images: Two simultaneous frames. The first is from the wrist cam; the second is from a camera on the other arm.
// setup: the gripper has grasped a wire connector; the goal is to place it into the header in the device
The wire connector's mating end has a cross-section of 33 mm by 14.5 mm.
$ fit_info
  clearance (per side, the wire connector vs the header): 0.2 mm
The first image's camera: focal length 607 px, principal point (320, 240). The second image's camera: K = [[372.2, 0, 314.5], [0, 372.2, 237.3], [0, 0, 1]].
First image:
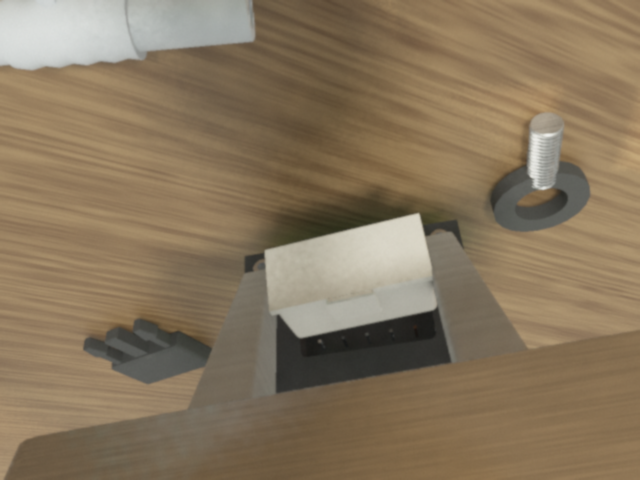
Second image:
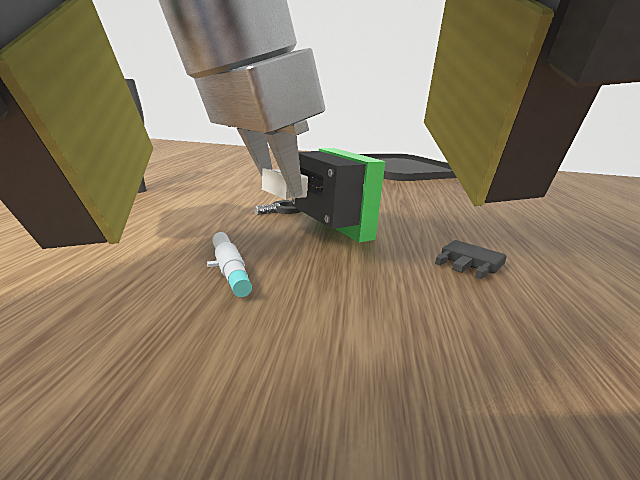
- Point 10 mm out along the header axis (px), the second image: (298, 182)
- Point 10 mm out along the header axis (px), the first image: (358, 302)
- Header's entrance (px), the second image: (310, 181)
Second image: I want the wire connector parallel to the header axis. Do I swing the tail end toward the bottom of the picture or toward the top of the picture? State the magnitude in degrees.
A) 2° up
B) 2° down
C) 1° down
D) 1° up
B
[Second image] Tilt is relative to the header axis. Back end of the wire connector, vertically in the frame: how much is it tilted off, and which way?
2°, up
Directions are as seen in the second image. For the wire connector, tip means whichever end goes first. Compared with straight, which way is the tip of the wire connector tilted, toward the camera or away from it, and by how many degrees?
Away from the camera, 4°
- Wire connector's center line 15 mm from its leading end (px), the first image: (346, 266)
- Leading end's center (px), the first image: (361, 296)
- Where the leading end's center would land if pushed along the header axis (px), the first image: (369, 319)
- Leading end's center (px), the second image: (294, 182)
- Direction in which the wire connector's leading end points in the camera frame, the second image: [0.82, -0.11, 0.56]
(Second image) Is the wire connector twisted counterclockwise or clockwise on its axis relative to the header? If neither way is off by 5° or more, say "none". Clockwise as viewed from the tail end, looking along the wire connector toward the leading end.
none
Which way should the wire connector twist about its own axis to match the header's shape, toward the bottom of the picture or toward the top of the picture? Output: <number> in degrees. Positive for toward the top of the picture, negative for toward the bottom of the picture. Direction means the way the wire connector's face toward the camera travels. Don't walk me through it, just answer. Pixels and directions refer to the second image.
-2
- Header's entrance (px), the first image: (364, 320)
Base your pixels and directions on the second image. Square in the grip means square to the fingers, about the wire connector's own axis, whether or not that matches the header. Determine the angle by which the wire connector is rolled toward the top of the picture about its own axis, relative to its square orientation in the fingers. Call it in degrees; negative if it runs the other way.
0
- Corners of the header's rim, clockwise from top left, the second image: (299, 167), (323, 176), (322, 197), (299, 186)
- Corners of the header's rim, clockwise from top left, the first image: (298, 304), (427, 284), (437, 338), (300, 358)
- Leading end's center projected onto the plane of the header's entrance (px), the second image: (309, 181)
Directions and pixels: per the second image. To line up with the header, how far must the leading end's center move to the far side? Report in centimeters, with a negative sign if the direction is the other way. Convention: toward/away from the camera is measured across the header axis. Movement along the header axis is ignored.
-0.12
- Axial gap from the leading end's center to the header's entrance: 1.22 cm
